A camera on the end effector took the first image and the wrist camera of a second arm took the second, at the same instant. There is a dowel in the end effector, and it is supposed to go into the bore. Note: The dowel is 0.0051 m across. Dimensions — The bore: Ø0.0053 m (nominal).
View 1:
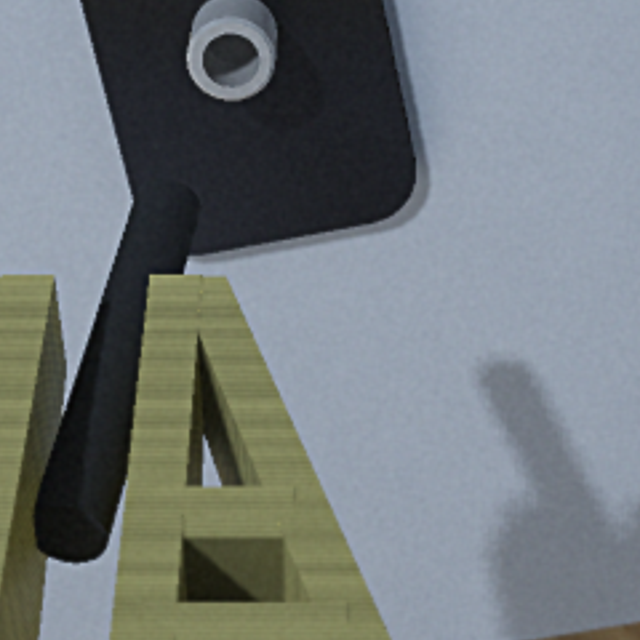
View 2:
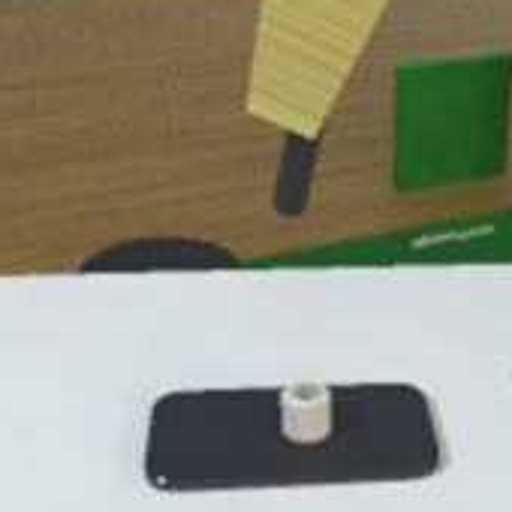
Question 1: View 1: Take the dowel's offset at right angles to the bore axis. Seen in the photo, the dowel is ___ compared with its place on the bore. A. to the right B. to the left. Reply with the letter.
B
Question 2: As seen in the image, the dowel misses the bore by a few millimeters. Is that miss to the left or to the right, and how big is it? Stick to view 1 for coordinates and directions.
To the left, 3 mm
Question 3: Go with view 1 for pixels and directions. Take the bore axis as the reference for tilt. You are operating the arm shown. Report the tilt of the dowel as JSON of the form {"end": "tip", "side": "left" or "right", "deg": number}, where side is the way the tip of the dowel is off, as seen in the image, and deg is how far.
{"end": "tip", "side": "right", "deg": 5}
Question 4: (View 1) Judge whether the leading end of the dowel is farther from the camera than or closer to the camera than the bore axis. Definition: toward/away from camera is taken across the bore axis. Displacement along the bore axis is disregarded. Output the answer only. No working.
closer
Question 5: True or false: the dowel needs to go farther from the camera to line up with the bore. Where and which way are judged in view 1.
True
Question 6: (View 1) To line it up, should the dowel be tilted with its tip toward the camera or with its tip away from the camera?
Tilt it 15° with its tip away from the camera.
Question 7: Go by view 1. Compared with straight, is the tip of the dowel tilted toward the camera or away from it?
The tip is tilted 15° toward the camera.
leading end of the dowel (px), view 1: (167,205)
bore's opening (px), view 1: (231,60)
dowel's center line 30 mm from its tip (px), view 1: (76,506)
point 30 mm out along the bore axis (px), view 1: (213,195)
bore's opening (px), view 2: (305,391)
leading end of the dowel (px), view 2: (288,207)
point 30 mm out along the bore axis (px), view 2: (300,226)
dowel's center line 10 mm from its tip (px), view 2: (301,147)
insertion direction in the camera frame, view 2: [-0.04, 0.81, 0.58]
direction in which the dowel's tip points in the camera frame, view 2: [-0.27, 0.70, 0.67]
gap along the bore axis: 34 mm
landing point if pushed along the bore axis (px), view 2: (295,401)
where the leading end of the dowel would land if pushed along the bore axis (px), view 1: (195,48)
